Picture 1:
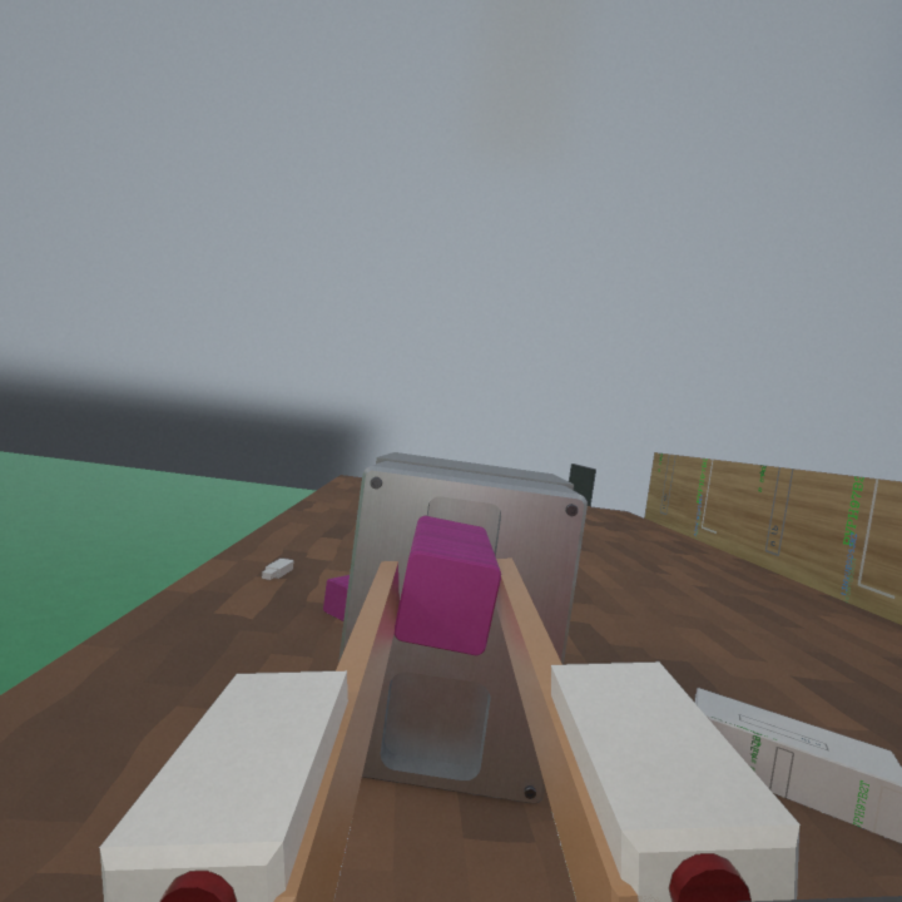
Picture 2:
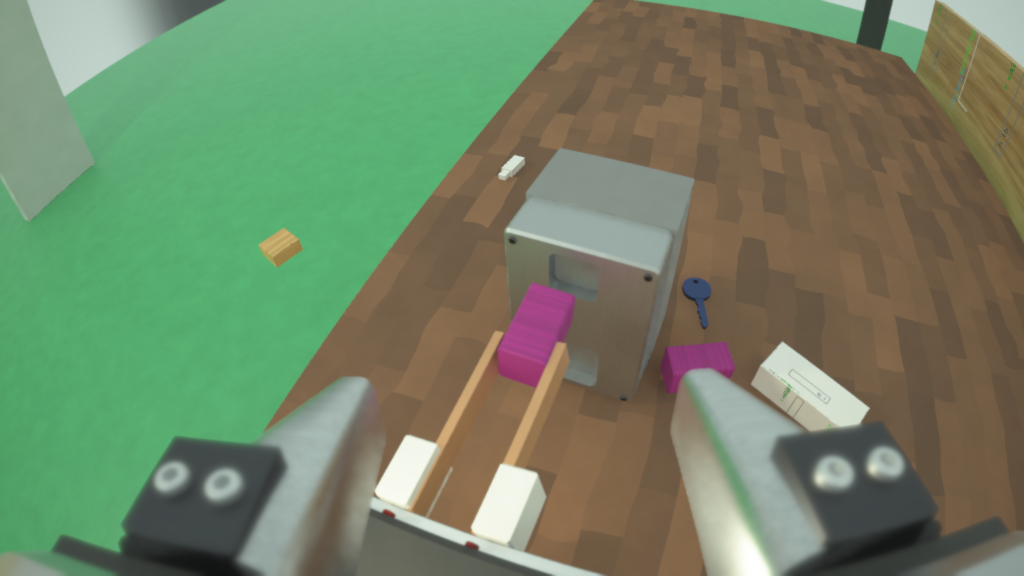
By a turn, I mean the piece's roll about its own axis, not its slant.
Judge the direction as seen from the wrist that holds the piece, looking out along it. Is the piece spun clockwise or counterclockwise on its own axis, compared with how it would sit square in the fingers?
clockwise
